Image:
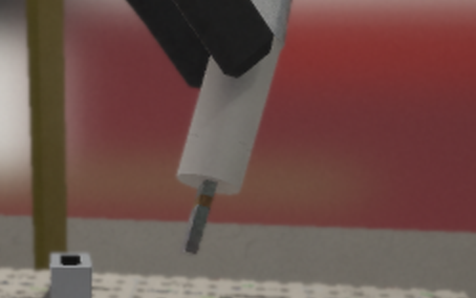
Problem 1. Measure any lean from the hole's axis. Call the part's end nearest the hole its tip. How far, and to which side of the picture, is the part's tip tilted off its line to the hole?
15° to the left
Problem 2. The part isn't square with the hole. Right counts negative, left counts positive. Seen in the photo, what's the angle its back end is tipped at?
-15°
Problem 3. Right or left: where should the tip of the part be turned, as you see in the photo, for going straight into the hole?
right
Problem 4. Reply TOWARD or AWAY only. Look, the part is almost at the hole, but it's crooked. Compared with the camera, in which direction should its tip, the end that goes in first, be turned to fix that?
AWAY
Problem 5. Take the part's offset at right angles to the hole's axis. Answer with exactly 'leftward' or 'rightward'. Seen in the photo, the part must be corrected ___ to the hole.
leftward
